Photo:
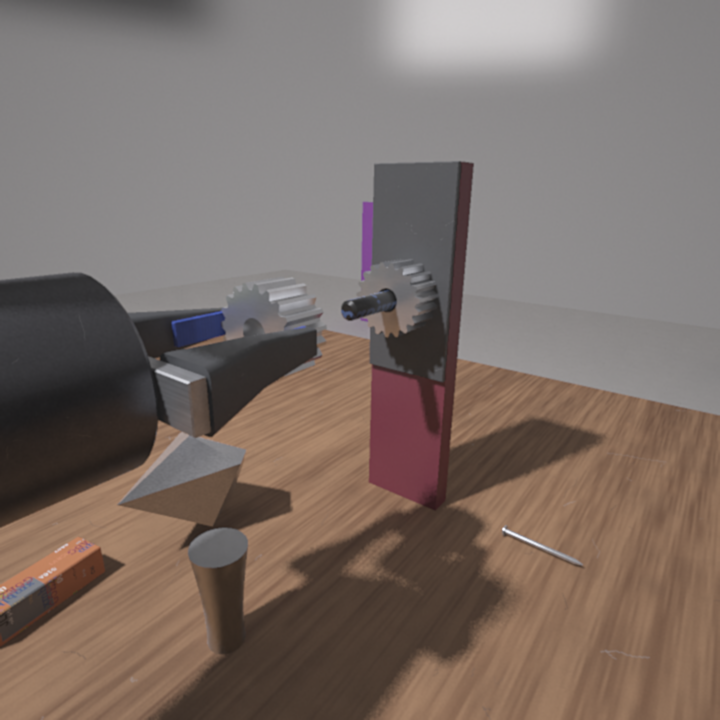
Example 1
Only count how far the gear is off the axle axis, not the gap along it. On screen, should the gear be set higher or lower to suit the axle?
lower

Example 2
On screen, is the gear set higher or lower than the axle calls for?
higher

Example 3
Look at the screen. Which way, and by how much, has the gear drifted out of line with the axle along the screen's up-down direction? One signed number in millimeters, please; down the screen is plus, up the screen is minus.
-0.9 mm
